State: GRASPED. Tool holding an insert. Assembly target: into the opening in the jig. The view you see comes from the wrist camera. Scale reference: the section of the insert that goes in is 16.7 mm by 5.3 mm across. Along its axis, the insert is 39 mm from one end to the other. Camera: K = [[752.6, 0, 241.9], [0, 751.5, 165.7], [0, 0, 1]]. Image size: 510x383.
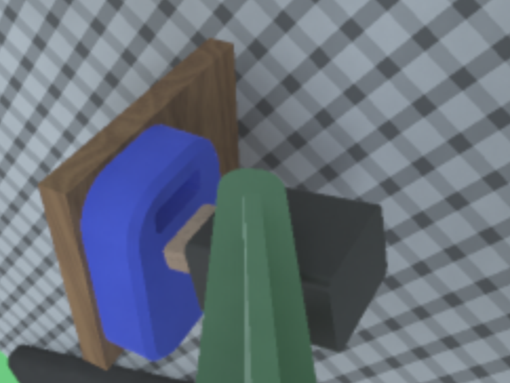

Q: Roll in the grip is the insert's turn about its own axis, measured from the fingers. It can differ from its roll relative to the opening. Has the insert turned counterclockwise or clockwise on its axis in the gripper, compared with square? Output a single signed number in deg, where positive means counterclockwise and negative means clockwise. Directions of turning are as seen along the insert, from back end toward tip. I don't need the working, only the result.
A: 4
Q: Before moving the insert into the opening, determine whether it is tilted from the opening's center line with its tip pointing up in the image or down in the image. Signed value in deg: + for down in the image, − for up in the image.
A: 6
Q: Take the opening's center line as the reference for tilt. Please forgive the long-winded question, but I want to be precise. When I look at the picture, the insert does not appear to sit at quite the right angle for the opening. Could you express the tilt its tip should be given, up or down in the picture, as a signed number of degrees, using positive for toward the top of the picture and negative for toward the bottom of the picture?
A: +6°
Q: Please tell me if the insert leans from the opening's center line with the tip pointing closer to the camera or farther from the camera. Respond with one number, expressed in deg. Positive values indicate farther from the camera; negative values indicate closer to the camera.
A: 8
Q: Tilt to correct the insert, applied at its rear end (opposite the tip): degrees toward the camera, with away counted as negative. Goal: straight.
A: -8°
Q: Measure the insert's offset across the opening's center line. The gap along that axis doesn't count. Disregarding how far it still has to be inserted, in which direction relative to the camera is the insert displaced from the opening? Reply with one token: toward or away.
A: toward
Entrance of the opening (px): (178, 201)
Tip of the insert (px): (187, 234)
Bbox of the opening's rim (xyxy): [153, 166, 201, 237]
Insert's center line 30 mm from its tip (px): (316, 266)
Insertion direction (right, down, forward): [-0.87, -0.28, 0.40]
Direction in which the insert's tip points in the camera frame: [-0.85, -0.15, 0.50]
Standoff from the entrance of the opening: 7.1 mm
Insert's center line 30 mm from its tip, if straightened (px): (318, 284)
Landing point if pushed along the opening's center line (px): (159, 224)
